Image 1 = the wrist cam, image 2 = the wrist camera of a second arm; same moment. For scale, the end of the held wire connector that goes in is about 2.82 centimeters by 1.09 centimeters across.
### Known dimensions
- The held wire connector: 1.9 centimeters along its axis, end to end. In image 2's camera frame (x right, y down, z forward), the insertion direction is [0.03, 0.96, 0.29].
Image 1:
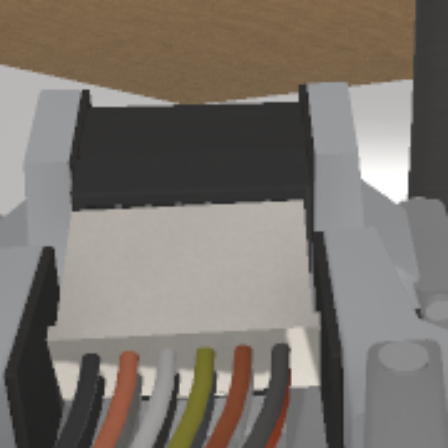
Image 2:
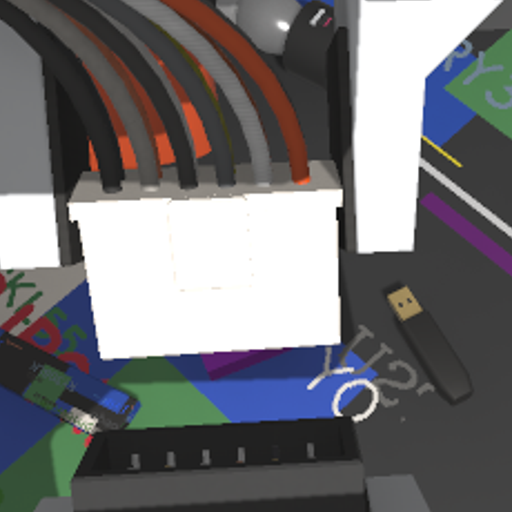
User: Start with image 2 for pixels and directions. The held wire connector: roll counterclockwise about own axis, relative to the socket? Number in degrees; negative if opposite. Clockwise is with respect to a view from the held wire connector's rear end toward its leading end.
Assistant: +1
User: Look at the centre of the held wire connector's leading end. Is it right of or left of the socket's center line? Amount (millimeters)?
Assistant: Right, 1.2 mm
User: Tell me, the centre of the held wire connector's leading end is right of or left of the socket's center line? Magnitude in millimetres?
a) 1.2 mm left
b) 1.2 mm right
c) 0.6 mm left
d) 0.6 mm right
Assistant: b
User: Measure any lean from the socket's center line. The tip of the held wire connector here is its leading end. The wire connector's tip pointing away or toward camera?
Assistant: away
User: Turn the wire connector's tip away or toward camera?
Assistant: toward
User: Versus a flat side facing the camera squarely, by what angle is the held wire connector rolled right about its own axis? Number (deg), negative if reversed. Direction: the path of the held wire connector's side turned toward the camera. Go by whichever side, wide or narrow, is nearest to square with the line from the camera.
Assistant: -3
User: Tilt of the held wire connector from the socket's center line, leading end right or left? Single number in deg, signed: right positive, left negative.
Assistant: +1
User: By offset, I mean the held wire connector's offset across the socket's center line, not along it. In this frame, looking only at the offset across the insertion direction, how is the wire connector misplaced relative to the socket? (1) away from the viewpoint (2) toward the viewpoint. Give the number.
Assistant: 1
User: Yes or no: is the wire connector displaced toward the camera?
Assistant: No
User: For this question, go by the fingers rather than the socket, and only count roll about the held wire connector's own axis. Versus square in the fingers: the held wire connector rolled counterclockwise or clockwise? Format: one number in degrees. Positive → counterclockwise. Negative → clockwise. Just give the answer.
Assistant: 0
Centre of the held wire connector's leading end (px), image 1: [191, 233]
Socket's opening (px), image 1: [193, 235]
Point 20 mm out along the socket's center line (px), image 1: [189, 334]
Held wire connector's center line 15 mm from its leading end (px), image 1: [189, 331]
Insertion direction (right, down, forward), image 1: [-0.07, -0.52, 0.85]
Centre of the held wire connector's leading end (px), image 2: [222, 332]
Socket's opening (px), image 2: [221, 444]
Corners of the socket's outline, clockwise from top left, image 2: [106, 434], [339, 420], [345, 455], [90, 471]
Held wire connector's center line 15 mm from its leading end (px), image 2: [212, 217]
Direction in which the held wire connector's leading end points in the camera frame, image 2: [0.01, 0.88, 0.47]
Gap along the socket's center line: 11.3 mm
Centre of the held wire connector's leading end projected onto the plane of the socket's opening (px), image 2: [229, 418]
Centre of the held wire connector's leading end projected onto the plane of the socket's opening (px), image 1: [193, 182]
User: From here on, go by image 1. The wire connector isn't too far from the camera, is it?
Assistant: No, it isn't.
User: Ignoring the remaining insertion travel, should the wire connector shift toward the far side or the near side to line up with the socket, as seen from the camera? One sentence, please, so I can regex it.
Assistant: It should shift toward the far side.
